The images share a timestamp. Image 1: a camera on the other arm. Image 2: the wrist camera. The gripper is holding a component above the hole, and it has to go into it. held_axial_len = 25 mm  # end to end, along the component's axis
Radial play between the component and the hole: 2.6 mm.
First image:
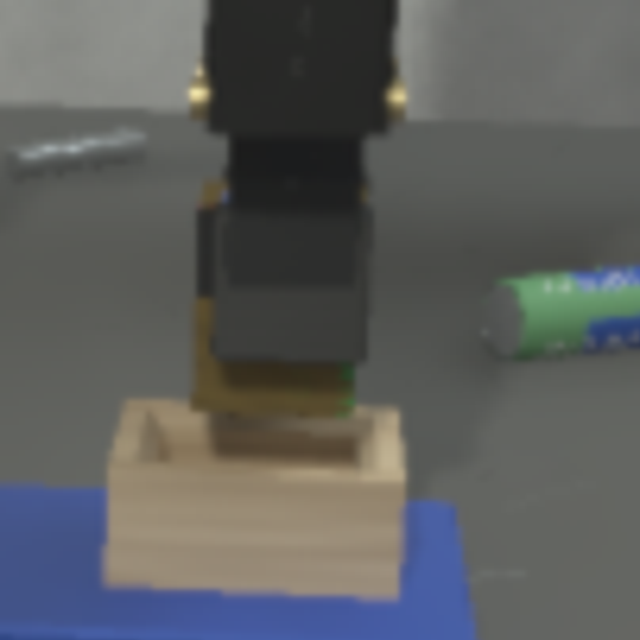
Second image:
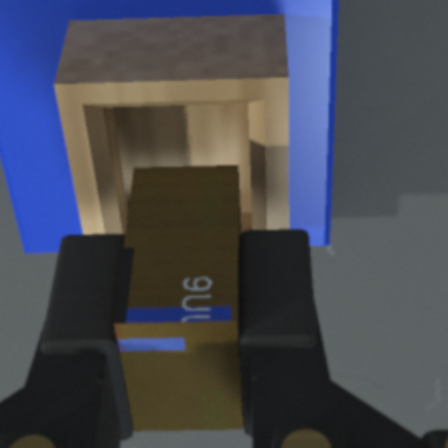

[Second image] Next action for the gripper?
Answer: It's lined up and straight, so push it straight in.
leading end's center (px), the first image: (272, 399)
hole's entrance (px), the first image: (257, 438)
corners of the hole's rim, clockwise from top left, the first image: (162, 412), (357, 418), (360, 465), (152, 458)
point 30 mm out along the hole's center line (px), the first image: (265, 195)
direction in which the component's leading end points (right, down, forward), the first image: [0.00, 0.94, 0.33]
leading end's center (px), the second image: (191, 222)
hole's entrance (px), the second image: (181, 190)
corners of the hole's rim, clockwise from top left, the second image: (100, 117), (248, 112), (253, 255), (123, 258)
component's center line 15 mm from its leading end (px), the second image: (186, 310)
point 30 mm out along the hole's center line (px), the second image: (169, 370)
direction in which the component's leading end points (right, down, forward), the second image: [0.00, -0.68, 0.73]
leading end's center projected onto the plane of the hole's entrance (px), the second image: (192, 199)
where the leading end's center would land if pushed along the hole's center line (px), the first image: (271, 435)

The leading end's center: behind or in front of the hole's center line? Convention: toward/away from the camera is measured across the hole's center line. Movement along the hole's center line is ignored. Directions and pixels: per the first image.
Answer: behind

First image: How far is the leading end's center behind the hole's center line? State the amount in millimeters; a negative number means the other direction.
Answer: +1.3
